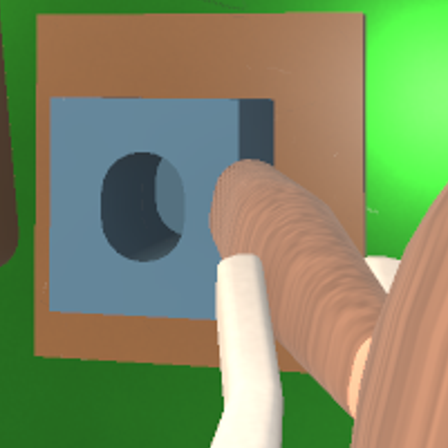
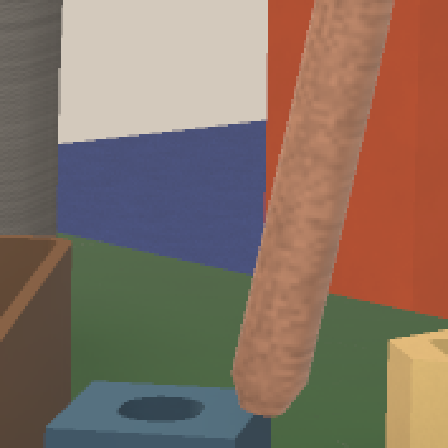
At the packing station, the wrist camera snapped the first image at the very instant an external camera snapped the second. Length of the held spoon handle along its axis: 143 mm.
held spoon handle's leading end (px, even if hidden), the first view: (245, 205)
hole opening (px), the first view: (142, 206)
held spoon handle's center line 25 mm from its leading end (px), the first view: (262, 226)
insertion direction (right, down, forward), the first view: [0.28, 0.05, 0.96]
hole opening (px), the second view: (161, 408)
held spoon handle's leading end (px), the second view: (262, 408)
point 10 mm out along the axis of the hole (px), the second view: (162, 330)
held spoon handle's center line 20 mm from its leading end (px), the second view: (297, 256)
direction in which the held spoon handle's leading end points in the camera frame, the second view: [-0.21, 0.96, 0.20]
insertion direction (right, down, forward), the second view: [-0.02, 0.99, 0.16]
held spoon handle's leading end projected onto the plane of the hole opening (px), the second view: (262, 413)
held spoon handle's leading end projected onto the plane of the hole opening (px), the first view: (246, 205)
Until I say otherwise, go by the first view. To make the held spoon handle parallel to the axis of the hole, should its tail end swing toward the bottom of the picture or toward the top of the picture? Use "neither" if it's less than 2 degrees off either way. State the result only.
neither
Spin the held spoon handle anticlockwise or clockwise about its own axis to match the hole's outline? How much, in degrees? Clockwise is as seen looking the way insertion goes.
12 degrees anticlockwise
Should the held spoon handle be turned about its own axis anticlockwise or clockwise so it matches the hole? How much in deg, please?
12 degrees anticlockwise
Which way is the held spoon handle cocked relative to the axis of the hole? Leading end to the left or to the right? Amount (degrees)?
12 degrees left
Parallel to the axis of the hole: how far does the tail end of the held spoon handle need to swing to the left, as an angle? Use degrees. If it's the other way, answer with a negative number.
+12
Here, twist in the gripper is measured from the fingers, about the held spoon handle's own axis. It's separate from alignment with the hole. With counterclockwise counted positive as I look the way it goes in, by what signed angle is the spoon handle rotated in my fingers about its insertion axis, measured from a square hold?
-12°
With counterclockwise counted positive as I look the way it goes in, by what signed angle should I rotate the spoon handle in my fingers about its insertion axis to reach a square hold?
12°
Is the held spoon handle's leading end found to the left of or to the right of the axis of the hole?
right
